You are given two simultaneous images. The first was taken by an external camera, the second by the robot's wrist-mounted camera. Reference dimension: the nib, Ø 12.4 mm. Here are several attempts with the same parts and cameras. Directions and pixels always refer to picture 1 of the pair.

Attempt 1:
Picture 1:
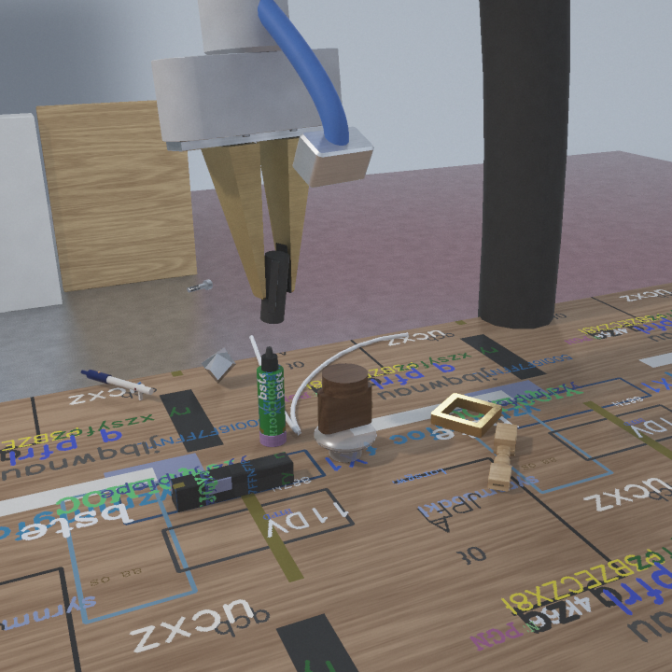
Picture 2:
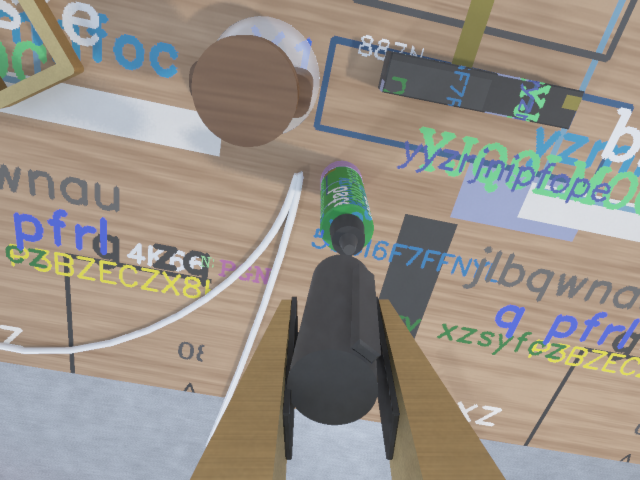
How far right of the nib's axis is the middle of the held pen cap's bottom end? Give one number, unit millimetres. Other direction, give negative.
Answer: 2.9
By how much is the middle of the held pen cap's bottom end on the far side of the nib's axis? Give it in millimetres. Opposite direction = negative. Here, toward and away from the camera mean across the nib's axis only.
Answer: 1.6
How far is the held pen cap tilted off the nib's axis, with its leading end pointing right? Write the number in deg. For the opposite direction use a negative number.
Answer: -7
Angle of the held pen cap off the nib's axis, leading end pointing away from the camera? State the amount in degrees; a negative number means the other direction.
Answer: 3
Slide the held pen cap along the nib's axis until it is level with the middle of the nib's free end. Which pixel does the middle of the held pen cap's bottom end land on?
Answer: (273, 346)

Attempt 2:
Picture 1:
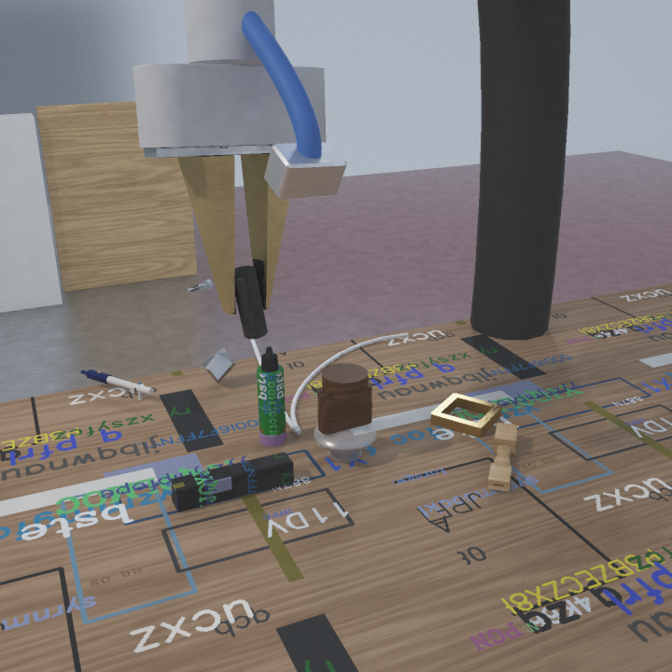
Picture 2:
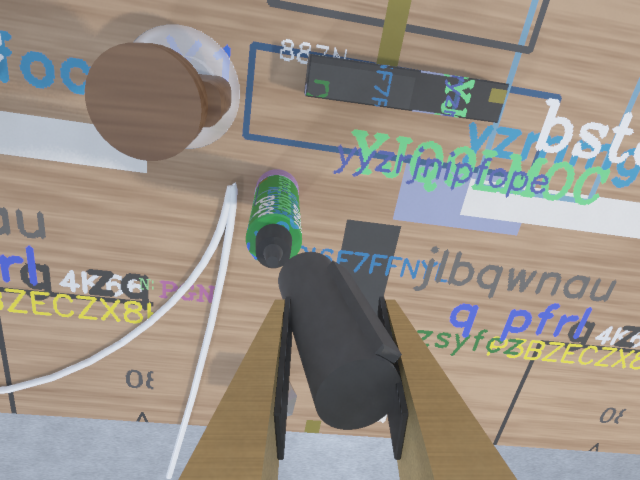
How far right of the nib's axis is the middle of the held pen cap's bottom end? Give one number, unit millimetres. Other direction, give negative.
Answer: -8.5
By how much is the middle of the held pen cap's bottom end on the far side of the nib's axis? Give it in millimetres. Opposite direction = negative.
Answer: -5.4
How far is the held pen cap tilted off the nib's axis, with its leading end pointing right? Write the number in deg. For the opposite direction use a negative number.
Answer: 8
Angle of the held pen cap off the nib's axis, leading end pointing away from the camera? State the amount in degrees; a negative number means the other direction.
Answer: 4
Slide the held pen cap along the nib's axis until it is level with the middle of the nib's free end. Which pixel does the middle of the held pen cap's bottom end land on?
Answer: (256, 351)

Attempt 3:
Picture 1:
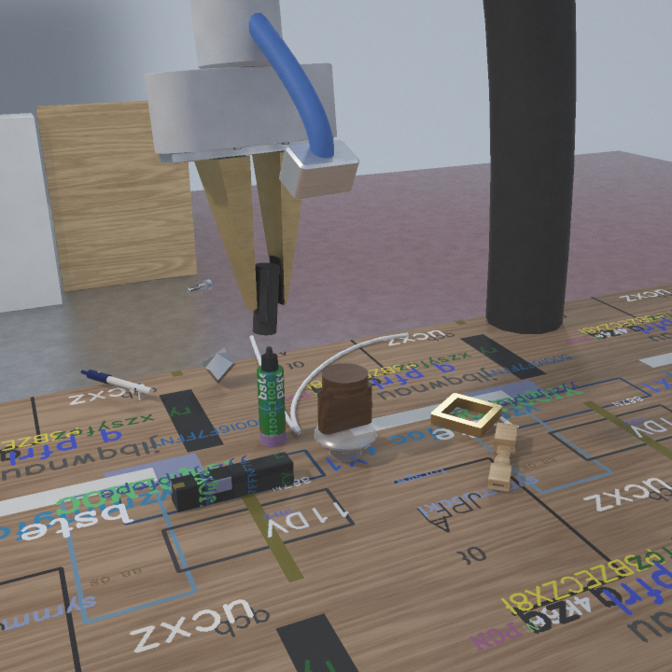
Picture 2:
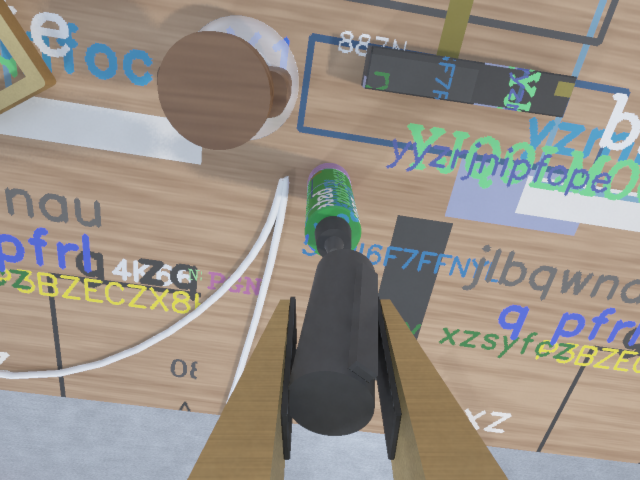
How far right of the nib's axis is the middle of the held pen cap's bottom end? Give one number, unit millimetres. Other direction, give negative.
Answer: -2.6
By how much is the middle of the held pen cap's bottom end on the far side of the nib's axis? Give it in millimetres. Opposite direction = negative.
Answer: -0.5
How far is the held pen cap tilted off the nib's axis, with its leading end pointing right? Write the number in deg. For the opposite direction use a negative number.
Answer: -5
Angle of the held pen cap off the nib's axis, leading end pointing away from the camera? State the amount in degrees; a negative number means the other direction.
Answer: -6
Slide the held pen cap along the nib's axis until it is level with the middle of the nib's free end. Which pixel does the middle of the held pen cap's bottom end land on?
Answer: (265, 348)

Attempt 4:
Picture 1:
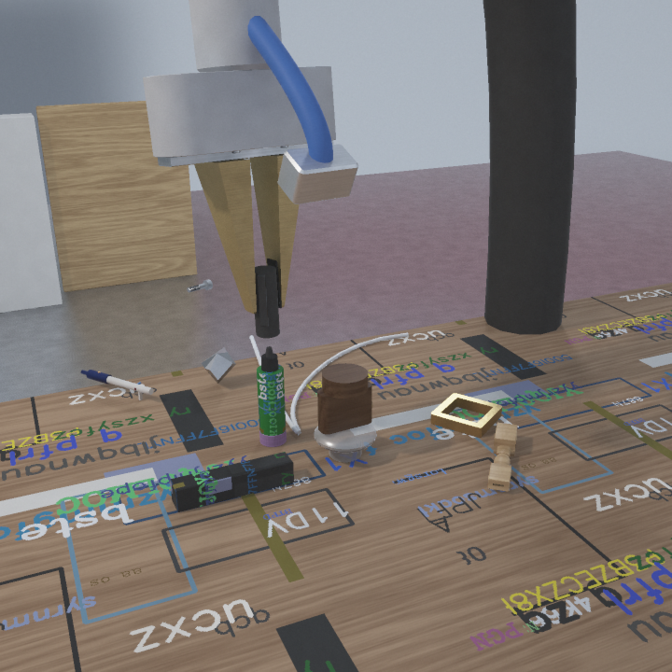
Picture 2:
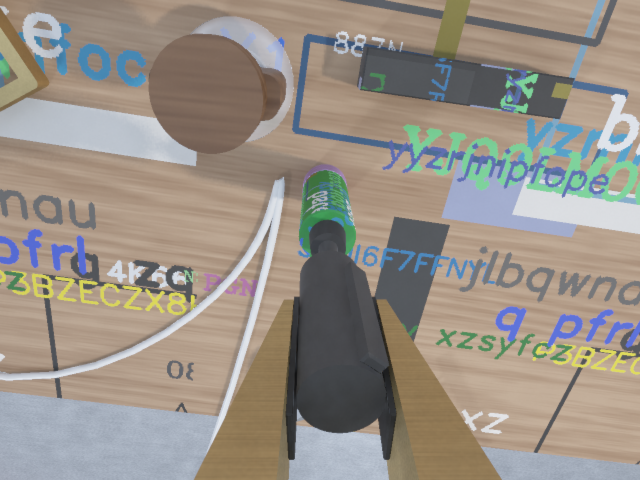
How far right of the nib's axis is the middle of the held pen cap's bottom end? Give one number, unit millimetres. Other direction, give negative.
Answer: -0.3
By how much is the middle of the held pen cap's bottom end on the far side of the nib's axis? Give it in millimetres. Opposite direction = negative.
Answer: 0.5
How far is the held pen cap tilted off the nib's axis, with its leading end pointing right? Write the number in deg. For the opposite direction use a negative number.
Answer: 1
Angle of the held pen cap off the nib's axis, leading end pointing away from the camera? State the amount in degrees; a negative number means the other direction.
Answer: 1
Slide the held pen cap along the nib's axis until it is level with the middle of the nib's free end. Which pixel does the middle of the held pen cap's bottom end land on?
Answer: (268, 347)
